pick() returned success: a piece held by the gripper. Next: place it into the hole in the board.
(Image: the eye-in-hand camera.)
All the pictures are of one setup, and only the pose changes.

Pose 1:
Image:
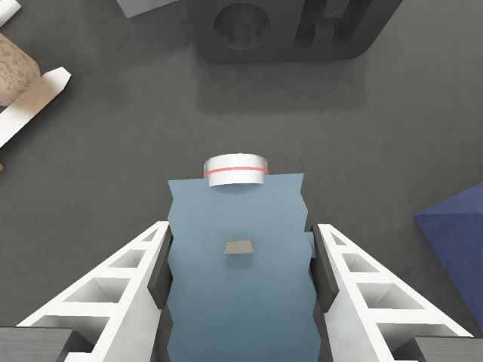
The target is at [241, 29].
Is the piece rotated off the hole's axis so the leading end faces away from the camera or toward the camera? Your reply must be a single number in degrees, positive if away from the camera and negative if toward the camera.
0

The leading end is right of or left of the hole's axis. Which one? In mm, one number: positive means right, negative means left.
-3

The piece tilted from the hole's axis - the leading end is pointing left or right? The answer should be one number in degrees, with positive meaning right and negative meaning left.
-2

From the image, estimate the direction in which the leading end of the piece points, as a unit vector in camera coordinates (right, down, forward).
[-0.05, -0.98, 0.18]

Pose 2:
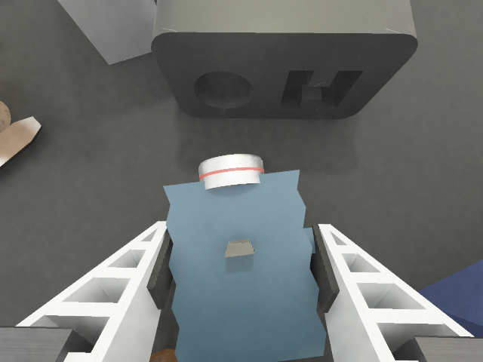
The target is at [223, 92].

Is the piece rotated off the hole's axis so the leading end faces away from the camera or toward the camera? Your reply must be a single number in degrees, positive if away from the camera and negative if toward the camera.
-4

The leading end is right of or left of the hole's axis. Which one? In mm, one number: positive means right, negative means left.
+4

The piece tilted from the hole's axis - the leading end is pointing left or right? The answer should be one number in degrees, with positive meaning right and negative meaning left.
-8

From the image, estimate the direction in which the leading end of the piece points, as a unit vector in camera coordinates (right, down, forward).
[-0.12, -0.98, 0.15]

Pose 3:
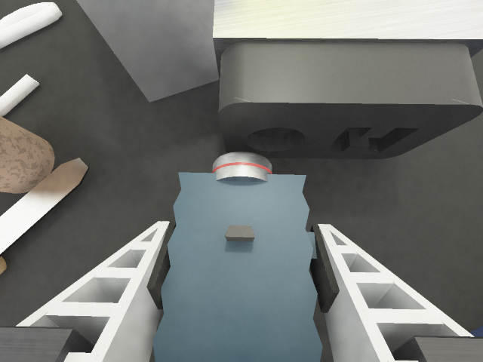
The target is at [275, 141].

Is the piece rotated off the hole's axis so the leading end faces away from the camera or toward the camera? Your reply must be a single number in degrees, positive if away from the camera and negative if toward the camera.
+10

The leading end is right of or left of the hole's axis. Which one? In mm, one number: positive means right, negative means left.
-14

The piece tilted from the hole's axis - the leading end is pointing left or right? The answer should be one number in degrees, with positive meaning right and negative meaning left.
0

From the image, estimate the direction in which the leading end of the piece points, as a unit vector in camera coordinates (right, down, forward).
[0.03, -0.92, 0.39]

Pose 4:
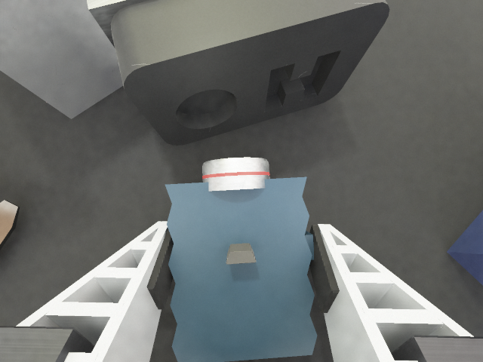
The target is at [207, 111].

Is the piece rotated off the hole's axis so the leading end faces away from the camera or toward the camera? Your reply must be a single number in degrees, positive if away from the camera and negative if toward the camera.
-12

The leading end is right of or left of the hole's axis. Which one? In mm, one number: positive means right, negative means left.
+4

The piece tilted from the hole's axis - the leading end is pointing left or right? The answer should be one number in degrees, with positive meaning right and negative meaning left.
+15

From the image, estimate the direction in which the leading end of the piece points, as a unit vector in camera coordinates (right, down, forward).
[-0.05, -1.00, 0.04]
